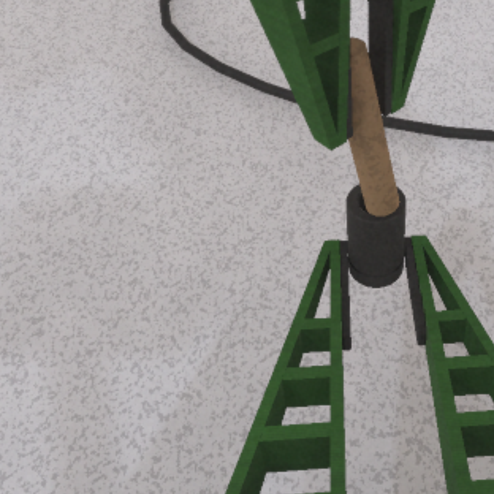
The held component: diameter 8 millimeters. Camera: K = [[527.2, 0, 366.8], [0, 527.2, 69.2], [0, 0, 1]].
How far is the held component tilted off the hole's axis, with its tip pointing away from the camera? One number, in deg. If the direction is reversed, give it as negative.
+1
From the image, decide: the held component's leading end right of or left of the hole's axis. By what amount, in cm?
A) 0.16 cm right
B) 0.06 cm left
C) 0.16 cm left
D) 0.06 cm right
A
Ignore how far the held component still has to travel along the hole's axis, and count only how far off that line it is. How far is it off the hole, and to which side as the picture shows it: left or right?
1.6 mm to the right
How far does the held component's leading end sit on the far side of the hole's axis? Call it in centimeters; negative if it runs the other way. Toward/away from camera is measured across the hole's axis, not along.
-0.33
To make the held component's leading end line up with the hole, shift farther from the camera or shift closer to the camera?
Farther
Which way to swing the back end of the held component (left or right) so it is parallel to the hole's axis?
Right
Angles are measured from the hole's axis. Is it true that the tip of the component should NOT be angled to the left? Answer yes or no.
no
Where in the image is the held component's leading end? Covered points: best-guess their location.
[382, 204]
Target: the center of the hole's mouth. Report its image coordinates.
[376, 199]
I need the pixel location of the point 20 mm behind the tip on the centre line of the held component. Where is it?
[367, 138]
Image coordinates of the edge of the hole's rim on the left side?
[358, 199]
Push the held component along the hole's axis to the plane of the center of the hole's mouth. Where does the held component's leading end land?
[382, 210]
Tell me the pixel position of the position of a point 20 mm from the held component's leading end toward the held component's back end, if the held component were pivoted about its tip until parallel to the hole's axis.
[383, 136]
